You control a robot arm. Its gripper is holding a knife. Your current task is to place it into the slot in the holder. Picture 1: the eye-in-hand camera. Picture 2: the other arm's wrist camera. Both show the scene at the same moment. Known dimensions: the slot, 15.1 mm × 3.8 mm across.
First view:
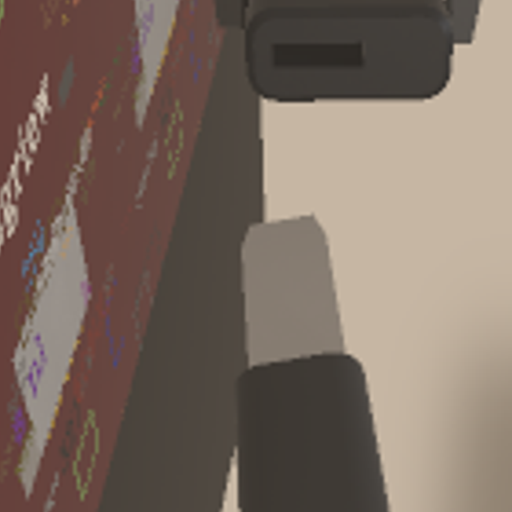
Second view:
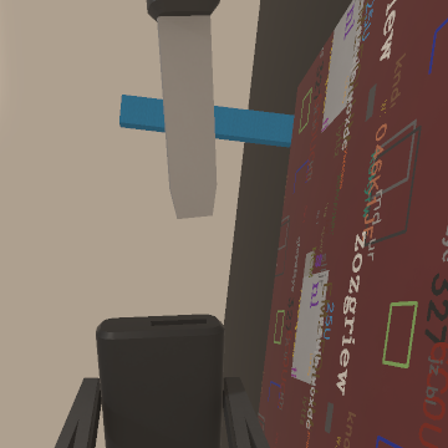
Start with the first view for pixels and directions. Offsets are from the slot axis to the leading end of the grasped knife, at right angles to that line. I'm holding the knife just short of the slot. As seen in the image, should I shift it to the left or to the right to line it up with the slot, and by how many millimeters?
To the right, 5.9 mm

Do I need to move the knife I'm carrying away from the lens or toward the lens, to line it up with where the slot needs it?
I need to move it toward the lens.

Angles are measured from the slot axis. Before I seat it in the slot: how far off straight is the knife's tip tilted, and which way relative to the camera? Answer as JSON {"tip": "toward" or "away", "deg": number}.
{"tip": "toward", "deg": 2}

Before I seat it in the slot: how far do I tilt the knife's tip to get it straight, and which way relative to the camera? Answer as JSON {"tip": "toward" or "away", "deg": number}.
{"tip": "away", "deg": 2}

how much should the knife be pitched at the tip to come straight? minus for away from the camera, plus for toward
-2°

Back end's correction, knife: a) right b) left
b

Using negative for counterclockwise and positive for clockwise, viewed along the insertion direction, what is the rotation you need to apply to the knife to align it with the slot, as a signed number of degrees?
+8°

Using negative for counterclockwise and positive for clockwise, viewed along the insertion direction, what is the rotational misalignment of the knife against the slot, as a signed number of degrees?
-8°
